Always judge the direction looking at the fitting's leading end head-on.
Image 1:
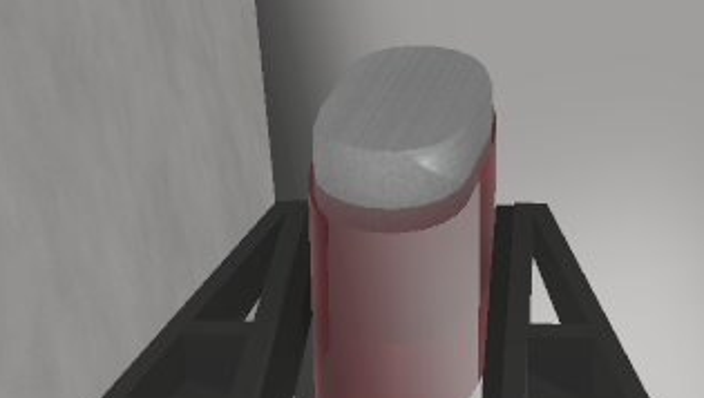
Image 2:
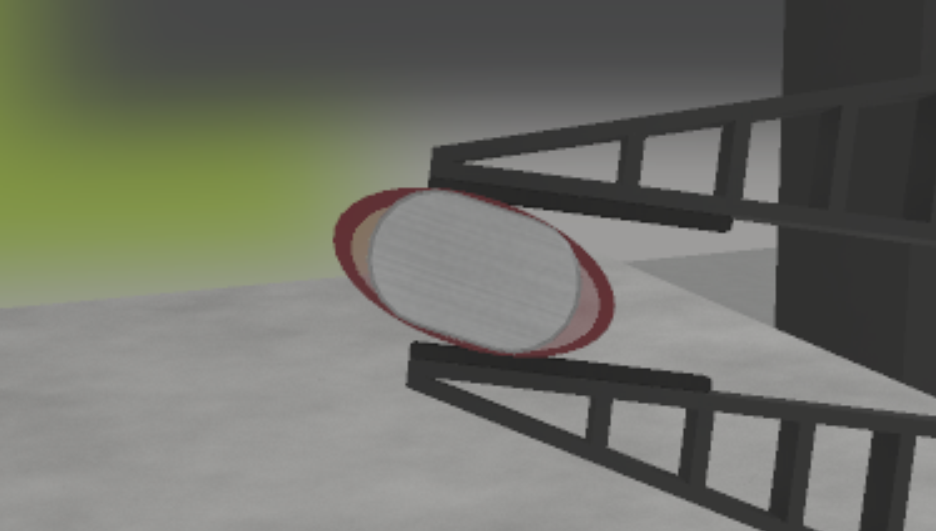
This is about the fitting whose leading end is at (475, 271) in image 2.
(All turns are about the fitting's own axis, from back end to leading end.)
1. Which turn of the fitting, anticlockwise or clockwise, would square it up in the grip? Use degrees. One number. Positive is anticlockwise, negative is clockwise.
11
